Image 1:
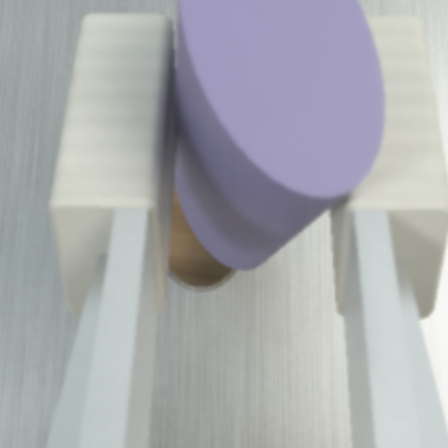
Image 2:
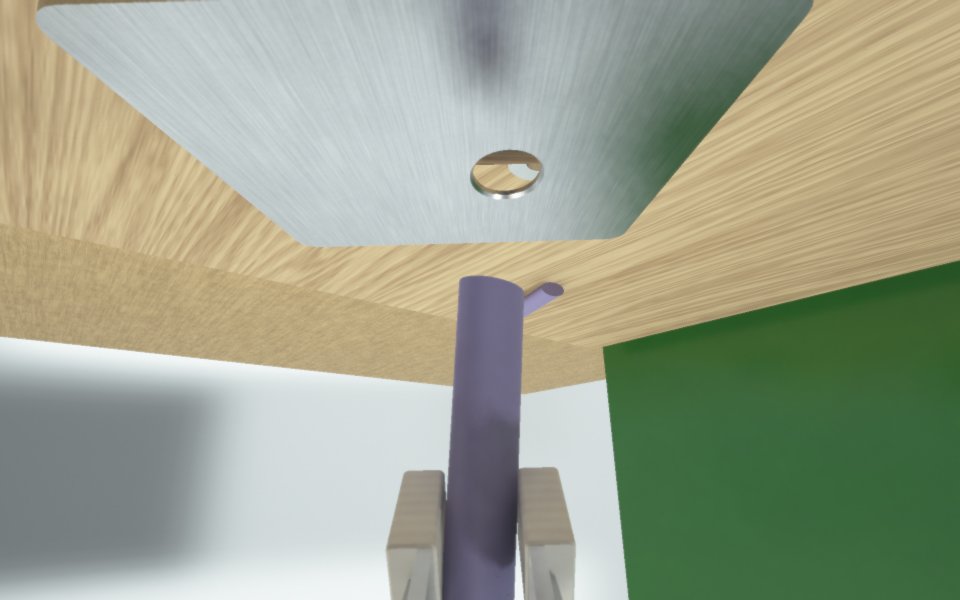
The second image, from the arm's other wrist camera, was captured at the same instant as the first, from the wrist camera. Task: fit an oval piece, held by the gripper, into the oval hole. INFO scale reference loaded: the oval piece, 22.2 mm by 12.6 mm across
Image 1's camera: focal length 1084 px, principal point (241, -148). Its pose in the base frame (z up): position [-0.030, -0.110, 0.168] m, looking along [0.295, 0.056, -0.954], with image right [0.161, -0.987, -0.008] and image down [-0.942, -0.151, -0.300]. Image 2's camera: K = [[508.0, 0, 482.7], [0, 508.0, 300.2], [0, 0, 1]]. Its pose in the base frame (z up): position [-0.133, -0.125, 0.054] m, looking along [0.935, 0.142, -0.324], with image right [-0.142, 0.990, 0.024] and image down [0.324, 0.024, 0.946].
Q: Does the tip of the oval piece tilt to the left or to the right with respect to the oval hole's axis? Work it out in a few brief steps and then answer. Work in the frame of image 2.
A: Tip at (492, 288)
50 mm back along its center line: (482, 530)
If it were straight, that would be at (499, 529)
The difference has a component of 17.7 px to the left
At about 4.96 px/mm, that's 17.7 / 4.96 = 3.6 mm
Its rear end leans asin(3.6 / 50) = 4° that way, so its tip points to the right
So: Right

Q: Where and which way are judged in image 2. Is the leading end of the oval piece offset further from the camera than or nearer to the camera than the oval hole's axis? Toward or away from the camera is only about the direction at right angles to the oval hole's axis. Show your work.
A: Tip at (492, 288), oval hole at (506, 177)
Gap along the axis ≈ 26.8 mm
Pushed straight in, it lands at (489, 174)
Its miss has a component of 3.6 px nearer to the camera
Scale that way ≈ 1.84 px/mm
Offset = 3.6 / 1.84 = 2.0 mm
So: Nearer

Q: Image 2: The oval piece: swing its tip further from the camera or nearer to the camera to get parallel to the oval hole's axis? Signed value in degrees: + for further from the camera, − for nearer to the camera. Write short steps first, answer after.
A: If it were straight, the oval piece would be seen about 78° from end-on
It's seen about 77° from end-on
Its rear end leans 78 - 77 = 1° nearer to the camera, so its tip points further from the camera
So: -1

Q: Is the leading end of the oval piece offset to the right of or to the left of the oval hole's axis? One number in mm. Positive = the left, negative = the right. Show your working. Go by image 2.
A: Tip at (492, 288), oval hole at (506, 177)
Gap along the axis ≈ 26.8 mm
Pushed straight in, it lands at (489, 174)
Its miss has a component of 17.2 px to the left
Scale that way ≈ 4.31 px/mm
Offset = 17.2 / 4.31 = 4.0 mm
So: 4.0

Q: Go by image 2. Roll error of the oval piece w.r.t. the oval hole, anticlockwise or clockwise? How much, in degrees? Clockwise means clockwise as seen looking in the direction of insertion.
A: Anticlockwise, 22°

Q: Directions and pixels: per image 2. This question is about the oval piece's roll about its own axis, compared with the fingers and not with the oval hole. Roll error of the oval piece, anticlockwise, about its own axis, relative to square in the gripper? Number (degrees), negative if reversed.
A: 22
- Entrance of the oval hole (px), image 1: (202, 200)
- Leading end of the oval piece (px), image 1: (224, 186)
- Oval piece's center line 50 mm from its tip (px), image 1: (251, 115)
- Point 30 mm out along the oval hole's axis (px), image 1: (193, 168)
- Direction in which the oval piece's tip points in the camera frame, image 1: [-0.06, 0.41, 0.91]
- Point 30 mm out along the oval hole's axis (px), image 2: (511, 303)
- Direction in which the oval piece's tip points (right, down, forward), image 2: [0.05, -0.98, 0.21]
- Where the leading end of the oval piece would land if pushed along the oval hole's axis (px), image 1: (228, 213)

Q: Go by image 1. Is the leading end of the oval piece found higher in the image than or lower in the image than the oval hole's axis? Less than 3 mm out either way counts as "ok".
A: ok

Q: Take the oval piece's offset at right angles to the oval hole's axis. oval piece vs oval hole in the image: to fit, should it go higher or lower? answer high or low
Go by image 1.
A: high
